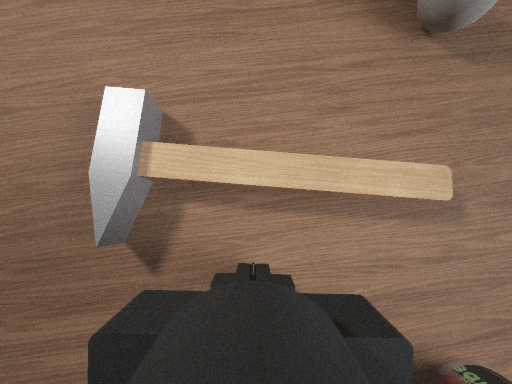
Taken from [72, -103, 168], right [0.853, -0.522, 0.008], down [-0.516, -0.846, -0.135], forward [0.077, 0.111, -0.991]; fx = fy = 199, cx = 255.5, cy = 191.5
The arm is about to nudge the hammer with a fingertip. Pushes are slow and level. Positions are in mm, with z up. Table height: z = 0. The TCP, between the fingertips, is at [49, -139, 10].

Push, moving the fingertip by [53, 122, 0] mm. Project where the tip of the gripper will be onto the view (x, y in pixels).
[231, 111]

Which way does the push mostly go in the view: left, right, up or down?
up

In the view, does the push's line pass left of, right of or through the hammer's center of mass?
Right of it

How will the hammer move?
It slides, and turns counterclockwise by about 45° (seen from above).
